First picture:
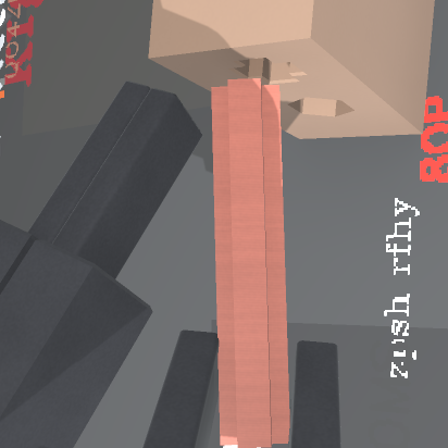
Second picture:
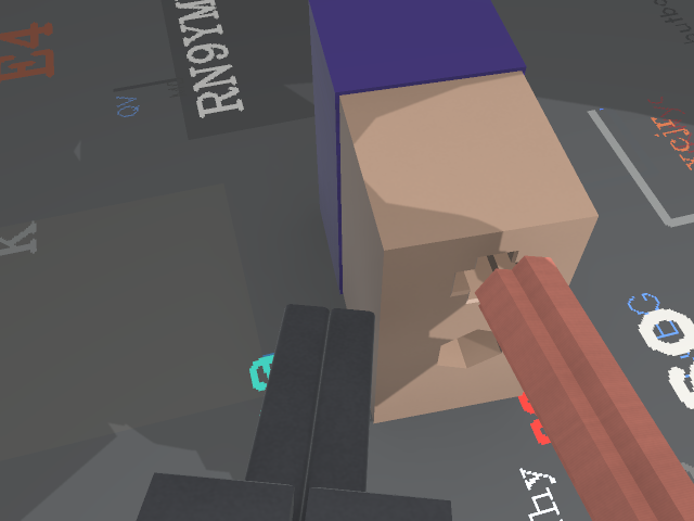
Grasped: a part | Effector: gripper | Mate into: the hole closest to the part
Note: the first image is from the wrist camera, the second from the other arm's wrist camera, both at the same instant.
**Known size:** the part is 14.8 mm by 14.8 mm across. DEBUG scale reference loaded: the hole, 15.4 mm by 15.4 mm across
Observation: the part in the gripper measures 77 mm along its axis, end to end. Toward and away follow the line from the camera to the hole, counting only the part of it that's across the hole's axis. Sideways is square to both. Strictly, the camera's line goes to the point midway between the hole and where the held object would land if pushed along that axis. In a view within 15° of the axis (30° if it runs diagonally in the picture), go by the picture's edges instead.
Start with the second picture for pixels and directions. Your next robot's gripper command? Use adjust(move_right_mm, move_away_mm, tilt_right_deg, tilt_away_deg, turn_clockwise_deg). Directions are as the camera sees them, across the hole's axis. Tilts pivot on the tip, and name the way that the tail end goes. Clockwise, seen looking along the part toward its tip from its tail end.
adjust(-3.8, 8.3, -7, -3, -28)
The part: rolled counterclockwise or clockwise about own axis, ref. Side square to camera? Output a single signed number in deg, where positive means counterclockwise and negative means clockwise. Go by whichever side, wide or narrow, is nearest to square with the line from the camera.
36
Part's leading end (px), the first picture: (246, 91)
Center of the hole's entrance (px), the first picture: (267, 71)
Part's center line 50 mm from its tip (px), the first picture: (252, 316)
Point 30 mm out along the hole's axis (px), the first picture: (256, 199)
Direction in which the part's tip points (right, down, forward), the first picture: [-0.03, -1.00, 0.05]
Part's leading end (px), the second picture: (513, 282)
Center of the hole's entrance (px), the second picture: (491, 278)
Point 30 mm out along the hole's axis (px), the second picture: (543, 412)
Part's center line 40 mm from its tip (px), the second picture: (628, 480)
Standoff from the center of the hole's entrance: 7 mm
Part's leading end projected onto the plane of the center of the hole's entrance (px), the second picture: (501, 251)
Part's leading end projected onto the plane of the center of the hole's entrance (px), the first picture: (249, 57)
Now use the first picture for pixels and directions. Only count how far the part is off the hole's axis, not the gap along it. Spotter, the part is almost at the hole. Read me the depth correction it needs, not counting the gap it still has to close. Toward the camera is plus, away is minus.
-8 mm
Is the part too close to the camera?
Yes.
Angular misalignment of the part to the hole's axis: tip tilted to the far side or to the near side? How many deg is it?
Far side, 4°
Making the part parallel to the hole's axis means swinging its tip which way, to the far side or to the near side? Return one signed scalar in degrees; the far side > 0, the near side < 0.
-4
